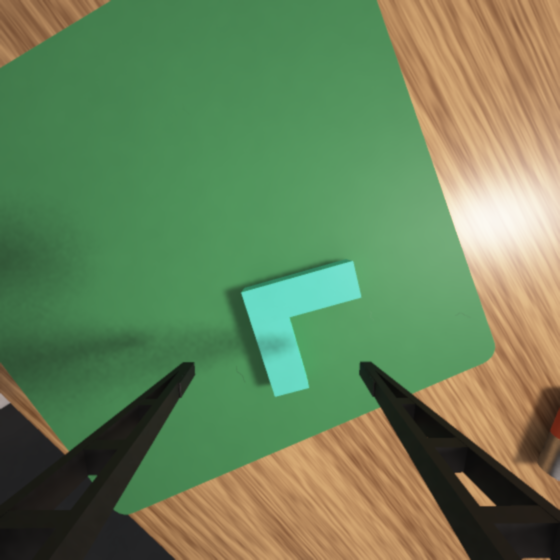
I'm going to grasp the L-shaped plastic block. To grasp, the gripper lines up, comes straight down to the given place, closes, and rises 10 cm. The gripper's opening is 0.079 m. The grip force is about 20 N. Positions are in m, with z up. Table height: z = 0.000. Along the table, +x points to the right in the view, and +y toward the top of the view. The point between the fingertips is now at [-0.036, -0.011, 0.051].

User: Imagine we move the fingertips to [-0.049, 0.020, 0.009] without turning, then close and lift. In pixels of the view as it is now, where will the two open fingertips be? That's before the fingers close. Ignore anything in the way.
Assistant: [195, 288] and [319, 288]

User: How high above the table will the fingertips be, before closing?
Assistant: 0.009 m

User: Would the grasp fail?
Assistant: Yes.

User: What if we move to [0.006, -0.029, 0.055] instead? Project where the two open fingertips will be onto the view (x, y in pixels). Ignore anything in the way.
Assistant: [282, 407] and [445, 406]

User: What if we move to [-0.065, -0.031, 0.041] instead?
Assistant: [150, 392] and [297, 392]

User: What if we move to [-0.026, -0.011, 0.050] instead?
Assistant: [217, 366] and [379, 366]

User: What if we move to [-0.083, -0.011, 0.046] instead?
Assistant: [103, 363] and [262, 363]

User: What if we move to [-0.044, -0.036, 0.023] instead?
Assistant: [201, 380] and [328, 380]

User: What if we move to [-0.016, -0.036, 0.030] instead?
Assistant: [245, 387] and [378, 387]

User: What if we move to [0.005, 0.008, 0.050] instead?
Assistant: [280, 330] and [445, 329]

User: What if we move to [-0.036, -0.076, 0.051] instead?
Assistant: [203, 481] and [351, 480]
